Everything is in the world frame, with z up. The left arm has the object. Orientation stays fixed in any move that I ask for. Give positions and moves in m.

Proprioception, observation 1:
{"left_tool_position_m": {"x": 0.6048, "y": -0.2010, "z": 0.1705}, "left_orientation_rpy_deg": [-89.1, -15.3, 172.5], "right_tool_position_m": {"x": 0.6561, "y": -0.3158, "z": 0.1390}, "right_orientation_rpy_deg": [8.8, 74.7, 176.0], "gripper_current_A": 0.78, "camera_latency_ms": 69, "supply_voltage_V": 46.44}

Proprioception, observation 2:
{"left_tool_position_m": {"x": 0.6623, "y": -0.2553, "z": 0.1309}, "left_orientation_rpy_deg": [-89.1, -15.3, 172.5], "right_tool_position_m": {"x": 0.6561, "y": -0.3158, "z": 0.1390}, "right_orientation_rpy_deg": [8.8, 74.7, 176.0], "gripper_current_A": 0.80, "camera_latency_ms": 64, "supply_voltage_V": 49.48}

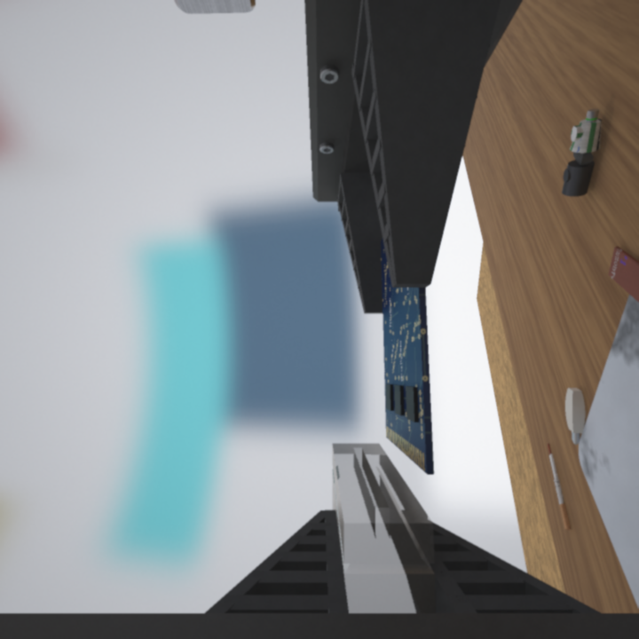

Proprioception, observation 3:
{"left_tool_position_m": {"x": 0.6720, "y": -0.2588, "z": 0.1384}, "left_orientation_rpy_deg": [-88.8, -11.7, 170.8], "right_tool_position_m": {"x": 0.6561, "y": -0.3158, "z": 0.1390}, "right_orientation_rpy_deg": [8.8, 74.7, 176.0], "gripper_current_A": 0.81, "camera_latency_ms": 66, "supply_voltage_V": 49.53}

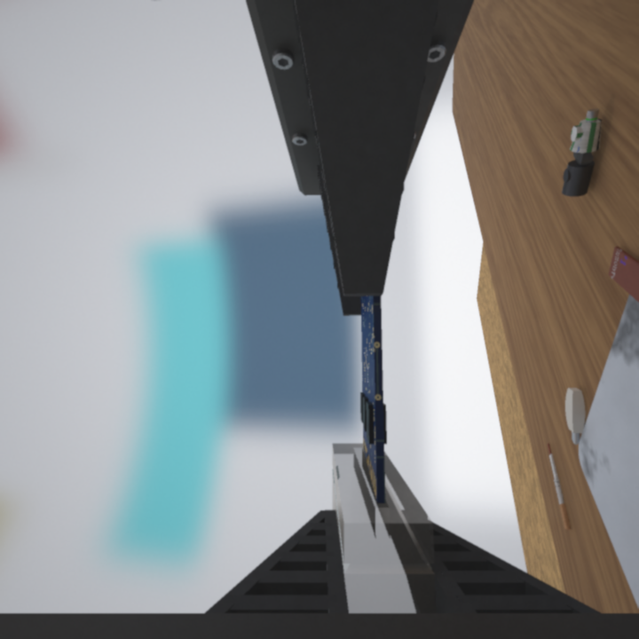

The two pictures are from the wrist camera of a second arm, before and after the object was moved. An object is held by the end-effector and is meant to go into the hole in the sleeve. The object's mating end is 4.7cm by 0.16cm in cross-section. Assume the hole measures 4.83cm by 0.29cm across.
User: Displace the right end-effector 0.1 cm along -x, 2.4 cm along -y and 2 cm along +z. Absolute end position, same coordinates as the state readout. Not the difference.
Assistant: {"x": 0.6551, "y": -0.3398, "z": 0.1590}
